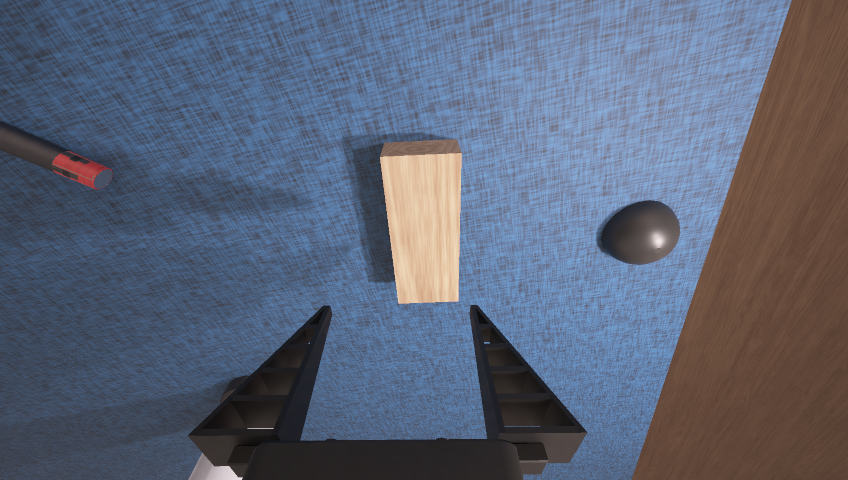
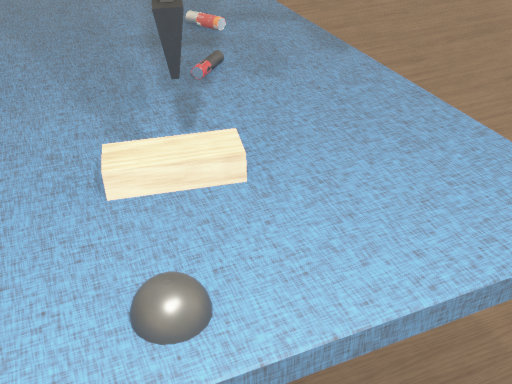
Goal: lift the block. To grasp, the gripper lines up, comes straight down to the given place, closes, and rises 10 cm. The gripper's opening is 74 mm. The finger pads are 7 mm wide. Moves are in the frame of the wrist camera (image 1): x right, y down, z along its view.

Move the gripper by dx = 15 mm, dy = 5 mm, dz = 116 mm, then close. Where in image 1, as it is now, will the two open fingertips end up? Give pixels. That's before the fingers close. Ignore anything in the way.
[386, 287] and [468, 286]

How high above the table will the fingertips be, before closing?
20 mm

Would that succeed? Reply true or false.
true

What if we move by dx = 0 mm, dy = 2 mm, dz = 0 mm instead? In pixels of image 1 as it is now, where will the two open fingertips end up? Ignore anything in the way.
[331, 314] and [470, 313]

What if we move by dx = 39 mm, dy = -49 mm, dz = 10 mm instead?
[404, 218] and [535, 218]

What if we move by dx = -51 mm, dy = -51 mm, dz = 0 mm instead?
[235, 213] and [374, 213]

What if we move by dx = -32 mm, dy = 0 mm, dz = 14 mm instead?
[282, 304] and [410, 304]
